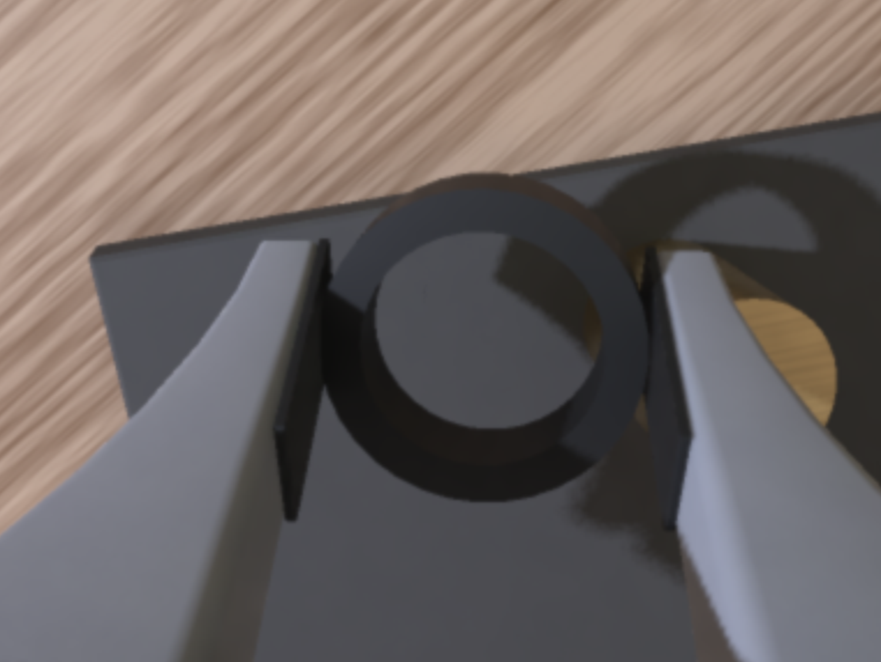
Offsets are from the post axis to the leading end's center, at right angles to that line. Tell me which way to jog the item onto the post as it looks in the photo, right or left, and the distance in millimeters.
Right, 30.1 millimeters

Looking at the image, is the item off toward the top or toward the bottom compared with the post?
It's off toward the top of the image.

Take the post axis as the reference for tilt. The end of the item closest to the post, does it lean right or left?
It leans right.

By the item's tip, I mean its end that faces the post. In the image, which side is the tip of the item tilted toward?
Right
